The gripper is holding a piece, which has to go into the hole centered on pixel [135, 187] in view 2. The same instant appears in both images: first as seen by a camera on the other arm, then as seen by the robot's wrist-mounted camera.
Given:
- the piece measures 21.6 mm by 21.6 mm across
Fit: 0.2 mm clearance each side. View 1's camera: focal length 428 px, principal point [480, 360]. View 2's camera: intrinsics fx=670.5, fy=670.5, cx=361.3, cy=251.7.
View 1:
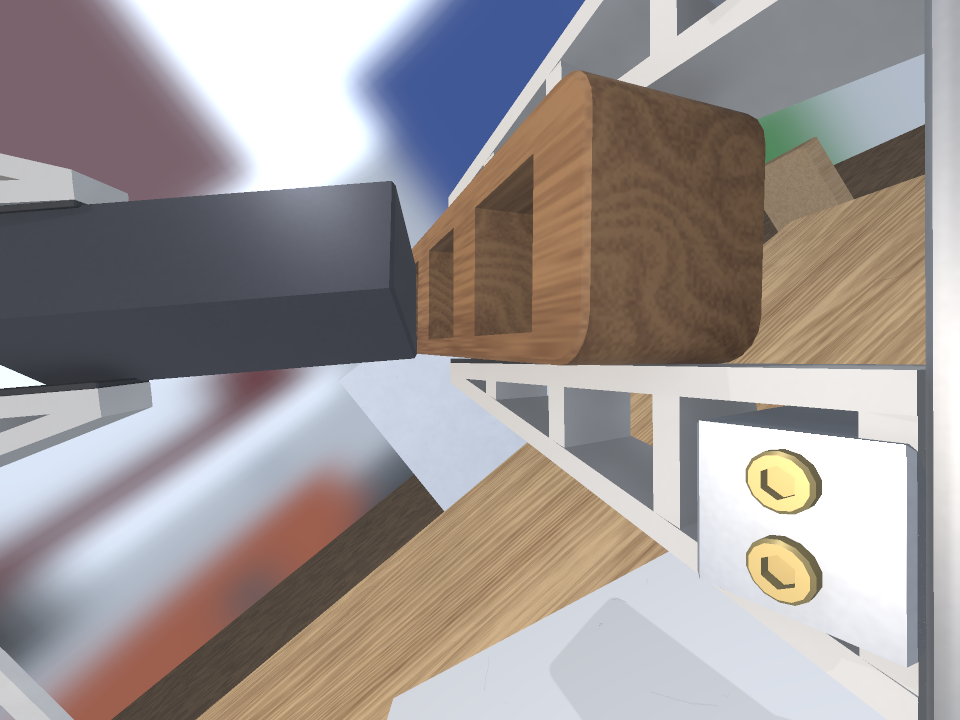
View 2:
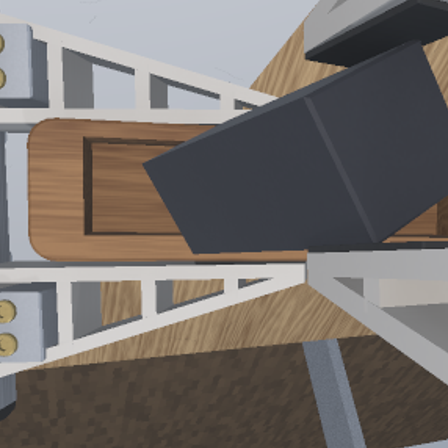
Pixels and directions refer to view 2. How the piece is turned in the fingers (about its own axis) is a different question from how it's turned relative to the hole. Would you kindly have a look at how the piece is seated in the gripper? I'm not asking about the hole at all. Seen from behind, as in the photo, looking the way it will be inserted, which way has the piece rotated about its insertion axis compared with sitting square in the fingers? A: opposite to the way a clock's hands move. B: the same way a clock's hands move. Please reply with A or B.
A

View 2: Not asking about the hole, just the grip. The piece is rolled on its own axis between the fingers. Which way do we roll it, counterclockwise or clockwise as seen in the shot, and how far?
Clockwise, 30°

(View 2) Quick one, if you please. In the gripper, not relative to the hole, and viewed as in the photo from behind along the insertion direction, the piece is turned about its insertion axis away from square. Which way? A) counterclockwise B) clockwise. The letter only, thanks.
A

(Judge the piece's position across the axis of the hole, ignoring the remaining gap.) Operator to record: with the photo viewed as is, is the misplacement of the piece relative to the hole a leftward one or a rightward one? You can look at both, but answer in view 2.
Rightward

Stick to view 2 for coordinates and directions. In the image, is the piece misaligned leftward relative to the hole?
No

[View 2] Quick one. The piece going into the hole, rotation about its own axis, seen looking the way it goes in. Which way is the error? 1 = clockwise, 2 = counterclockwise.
2

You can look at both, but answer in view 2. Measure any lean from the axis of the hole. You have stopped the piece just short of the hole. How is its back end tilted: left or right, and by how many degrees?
Right, 19°

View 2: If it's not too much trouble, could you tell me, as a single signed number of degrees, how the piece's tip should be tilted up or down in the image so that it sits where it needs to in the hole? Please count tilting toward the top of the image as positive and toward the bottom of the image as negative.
+5°
